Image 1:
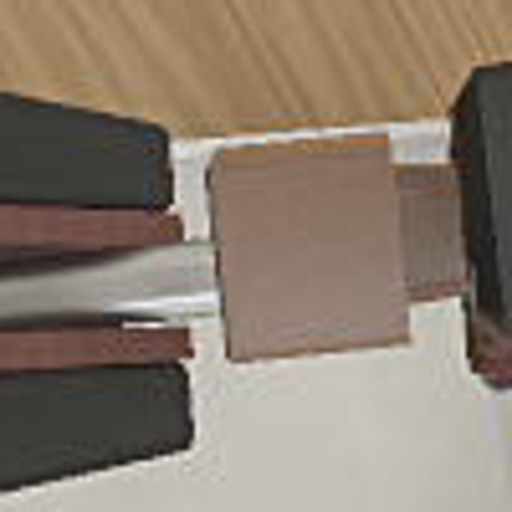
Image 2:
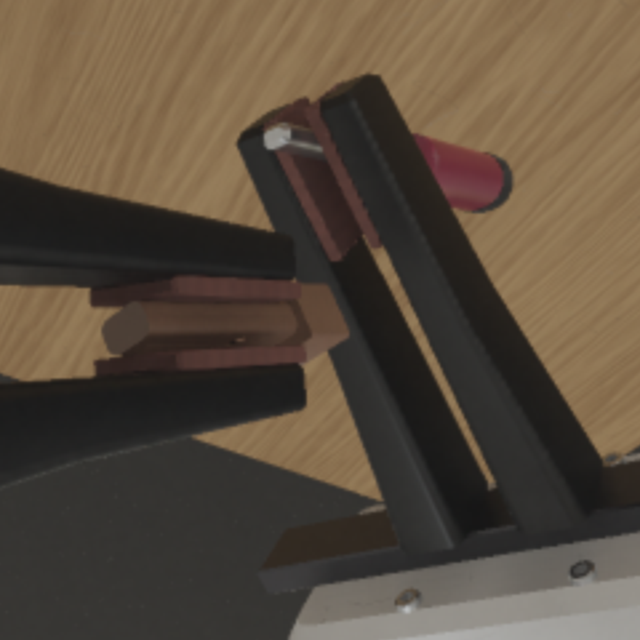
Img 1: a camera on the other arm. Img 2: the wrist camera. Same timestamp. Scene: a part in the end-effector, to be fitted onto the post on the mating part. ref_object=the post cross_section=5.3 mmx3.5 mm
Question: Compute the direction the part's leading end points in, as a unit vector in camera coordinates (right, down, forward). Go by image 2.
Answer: [0.44, 0.03, 0.90]
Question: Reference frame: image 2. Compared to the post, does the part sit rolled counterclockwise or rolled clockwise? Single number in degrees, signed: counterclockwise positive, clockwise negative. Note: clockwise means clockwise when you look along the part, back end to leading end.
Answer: 12.1
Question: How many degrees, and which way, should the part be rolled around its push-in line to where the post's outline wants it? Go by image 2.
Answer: 12.1° clockwise.
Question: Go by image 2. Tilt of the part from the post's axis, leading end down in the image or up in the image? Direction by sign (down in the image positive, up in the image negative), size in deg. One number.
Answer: 0.2
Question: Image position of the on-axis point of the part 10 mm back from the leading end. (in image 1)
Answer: (404, 234)
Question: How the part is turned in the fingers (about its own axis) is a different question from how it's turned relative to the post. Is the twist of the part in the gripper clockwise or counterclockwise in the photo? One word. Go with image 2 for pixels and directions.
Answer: counterclockwise
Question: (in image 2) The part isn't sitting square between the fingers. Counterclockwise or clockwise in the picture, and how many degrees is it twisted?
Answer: Counterclockwise, 22.5°
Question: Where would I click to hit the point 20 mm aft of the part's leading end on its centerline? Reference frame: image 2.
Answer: (225, 327)
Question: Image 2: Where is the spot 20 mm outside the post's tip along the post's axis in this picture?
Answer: (182, 113)
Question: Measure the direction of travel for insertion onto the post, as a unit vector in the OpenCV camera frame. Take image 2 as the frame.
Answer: [0.45, 0.03, 0.89]
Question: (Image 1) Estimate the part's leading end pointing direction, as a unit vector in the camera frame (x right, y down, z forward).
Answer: [-0.99, 0.10, -0.08]
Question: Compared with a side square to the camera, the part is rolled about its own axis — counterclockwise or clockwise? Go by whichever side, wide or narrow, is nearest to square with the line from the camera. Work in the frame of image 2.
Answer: Counterclockwise
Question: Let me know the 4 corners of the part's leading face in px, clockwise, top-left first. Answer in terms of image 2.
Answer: (276, 316), (328, 282), (352, 335), (298, 368)
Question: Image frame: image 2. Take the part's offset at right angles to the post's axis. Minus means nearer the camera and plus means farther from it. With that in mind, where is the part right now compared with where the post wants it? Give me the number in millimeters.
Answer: -11.1 mm
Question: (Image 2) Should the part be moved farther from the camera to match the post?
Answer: Yes
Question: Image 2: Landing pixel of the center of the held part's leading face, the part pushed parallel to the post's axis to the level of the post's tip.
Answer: (314, 326)
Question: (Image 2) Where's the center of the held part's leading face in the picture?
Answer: (313, 326)
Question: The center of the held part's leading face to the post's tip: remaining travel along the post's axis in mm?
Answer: 0.2 mm
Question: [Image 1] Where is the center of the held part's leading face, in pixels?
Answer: (219, 253)
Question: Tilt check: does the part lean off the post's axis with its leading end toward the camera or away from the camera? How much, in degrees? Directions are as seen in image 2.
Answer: 0.5 deg away
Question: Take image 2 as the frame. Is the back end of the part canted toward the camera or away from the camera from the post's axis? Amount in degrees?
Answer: 0.5 deg toward
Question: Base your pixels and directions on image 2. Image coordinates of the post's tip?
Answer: (273, 135)
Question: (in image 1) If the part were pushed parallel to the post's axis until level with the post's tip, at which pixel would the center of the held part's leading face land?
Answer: (215, 254)
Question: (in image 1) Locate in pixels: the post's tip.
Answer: (251, 271)
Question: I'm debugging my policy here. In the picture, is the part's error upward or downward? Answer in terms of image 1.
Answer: Upward
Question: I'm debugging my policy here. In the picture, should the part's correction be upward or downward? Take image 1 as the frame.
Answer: Downward
